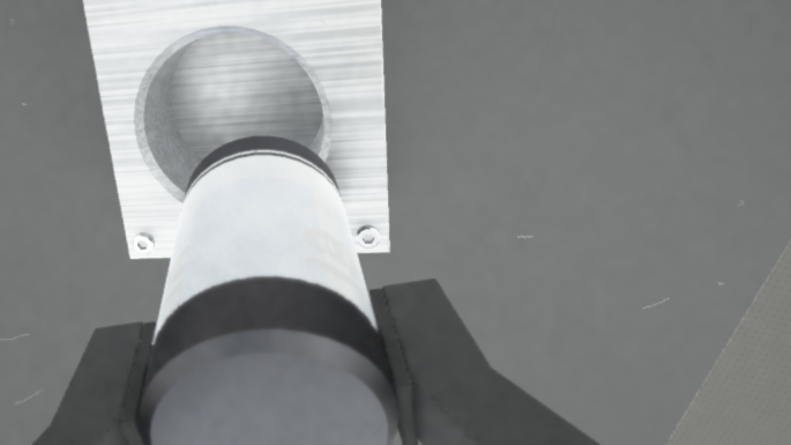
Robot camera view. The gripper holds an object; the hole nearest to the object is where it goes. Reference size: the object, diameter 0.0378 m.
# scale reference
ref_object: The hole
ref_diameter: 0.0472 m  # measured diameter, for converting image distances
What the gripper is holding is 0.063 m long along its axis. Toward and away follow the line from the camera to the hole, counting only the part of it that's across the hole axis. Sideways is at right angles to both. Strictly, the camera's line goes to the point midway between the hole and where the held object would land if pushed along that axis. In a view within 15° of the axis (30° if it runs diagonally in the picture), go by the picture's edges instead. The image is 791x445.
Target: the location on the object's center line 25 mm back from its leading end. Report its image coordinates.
(264, 267)
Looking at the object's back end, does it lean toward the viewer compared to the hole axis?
no
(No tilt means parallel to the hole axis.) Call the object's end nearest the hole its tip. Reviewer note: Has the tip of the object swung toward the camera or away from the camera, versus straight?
The tip has swung 5.1° toward the camera.
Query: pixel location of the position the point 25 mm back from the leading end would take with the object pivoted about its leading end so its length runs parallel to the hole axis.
(248, 251)
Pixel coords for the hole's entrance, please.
(230, 127)
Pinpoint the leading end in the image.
(262, 201)
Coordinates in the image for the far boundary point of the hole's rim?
(200, 204)
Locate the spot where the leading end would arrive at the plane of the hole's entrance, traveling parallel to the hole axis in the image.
(265, 187)
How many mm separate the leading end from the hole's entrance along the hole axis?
8.4 mm
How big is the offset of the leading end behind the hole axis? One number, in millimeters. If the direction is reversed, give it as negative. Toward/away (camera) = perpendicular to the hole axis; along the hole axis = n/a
11.7
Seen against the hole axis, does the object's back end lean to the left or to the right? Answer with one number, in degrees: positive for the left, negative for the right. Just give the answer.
-10.0
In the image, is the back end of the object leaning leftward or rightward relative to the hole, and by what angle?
Rightward, 10.0°
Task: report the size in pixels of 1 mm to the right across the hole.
3.9
